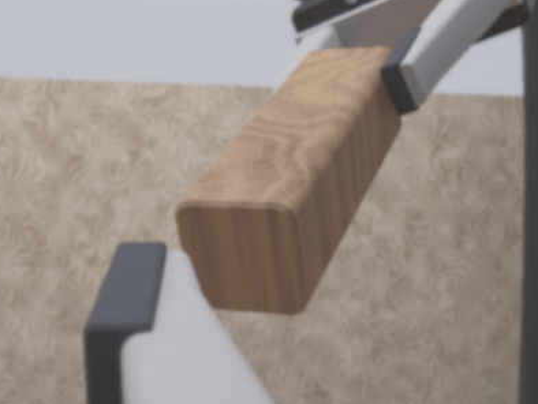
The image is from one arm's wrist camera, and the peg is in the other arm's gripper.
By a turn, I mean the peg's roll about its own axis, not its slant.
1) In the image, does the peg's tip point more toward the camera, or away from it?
toward

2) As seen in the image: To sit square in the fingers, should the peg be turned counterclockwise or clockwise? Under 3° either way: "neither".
counterclockwise

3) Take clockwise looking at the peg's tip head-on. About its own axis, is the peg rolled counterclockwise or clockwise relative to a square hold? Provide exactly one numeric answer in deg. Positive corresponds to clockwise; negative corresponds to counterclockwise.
19

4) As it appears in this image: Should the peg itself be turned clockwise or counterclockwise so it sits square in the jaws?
counterclockwise

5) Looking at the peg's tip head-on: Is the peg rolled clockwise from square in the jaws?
yes
